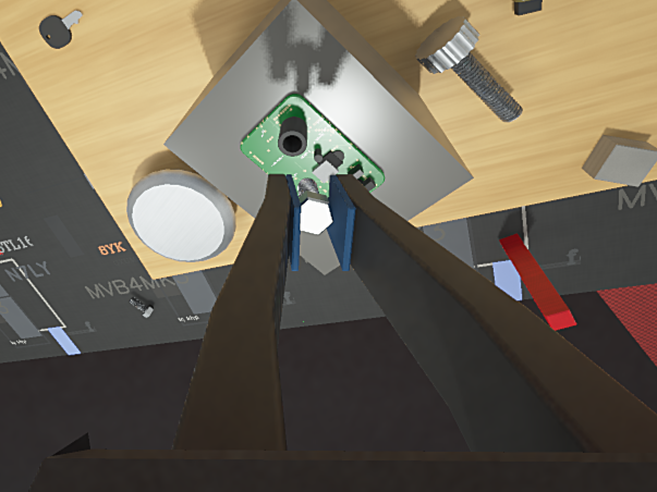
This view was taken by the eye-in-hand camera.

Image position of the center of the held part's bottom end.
(307, 186)

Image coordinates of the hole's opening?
(292, 143)

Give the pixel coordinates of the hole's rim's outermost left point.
(282, 143)

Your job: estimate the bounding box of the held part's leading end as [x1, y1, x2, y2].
[297, 177, 316, 195]

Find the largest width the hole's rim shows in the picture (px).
20 px

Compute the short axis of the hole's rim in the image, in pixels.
18 px

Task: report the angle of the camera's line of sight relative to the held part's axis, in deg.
21°

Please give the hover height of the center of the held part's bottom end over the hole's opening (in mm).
33.8 mm

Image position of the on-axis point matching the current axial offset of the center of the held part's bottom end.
(288, 181)

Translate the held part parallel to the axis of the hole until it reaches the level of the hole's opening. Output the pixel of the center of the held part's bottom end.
(308, 148)

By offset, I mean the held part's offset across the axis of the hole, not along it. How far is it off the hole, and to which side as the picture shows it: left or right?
7.7 mm to the right

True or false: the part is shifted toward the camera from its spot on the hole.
False

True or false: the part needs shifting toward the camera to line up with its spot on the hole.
True

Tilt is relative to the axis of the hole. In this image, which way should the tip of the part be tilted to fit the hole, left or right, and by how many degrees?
Right, 4 degrees

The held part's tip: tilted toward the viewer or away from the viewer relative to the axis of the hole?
Away

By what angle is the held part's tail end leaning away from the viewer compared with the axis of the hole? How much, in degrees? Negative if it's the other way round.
-12

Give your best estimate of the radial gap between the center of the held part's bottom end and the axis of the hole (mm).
7.9 mm
